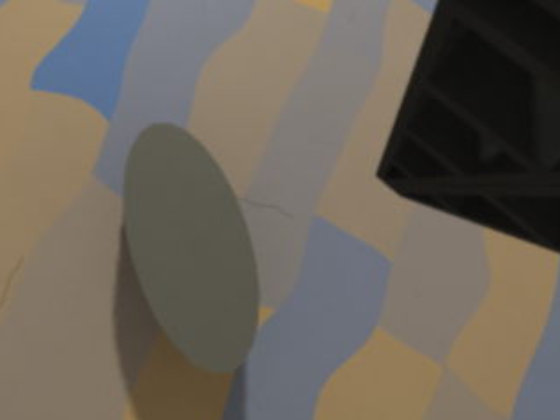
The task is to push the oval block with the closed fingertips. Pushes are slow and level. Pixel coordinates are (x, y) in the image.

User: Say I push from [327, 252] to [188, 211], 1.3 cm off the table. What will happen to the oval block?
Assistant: It slides, and turns counterclockwise by about 30° (seen from above).
